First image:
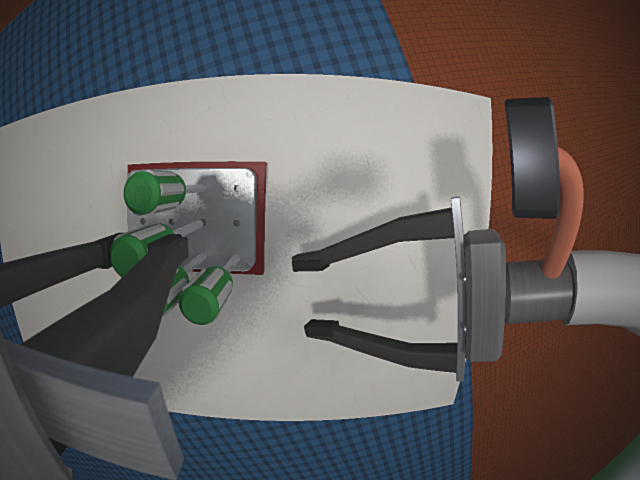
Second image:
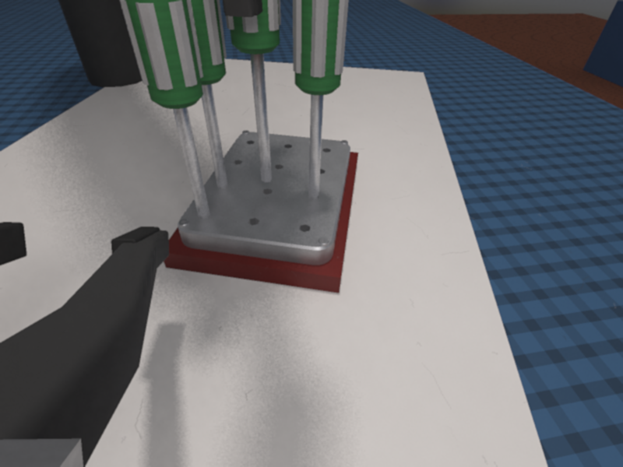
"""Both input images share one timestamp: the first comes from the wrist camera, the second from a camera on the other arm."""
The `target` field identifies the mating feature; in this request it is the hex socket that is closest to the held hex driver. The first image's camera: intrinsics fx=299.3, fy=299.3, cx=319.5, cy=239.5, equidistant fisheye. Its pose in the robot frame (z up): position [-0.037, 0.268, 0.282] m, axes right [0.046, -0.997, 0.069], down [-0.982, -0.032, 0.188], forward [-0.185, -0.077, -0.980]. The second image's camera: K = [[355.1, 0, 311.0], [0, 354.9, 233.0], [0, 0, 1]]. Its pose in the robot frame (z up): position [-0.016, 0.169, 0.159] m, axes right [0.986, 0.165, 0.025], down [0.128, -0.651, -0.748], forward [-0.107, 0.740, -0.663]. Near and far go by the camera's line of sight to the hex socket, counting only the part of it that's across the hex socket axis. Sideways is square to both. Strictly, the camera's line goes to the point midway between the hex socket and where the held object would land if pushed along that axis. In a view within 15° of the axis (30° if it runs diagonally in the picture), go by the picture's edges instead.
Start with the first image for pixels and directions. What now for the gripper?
It's lined up and straight, so slide it straight in.

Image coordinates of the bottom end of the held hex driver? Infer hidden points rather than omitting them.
[199, 223]

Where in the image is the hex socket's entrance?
[202, 222]

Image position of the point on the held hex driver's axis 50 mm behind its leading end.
[177, 234]

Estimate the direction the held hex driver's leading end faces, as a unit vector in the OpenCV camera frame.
[-0.07, -0.20, 0.98]

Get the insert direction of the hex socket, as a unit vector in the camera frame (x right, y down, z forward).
[-0.07, -0.19, 0.98]

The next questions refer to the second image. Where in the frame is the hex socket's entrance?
[267, 191]

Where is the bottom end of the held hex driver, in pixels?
[266, 180]

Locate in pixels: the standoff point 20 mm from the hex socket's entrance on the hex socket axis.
[265, 164]

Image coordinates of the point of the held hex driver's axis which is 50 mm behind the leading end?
[260, 101]

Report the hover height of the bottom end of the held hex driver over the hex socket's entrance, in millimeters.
8.7 mm

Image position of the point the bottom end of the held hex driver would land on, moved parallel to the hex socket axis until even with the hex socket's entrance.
[267, 191]

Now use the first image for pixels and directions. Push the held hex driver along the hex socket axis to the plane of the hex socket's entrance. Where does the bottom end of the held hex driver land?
[203, 222]

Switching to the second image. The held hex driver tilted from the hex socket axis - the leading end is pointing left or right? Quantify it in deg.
0 degrees
